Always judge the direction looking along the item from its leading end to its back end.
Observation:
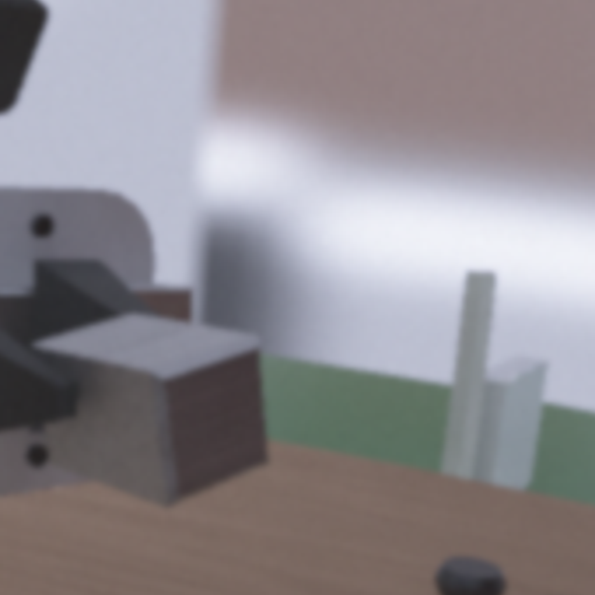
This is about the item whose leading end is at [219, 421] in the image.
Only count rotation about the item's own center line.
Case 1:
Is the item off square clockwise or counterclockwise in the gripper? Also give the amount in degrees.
11° counterclockwise

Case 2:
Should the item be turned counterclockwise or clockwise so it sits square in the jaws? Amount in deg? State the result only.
11° clockwise
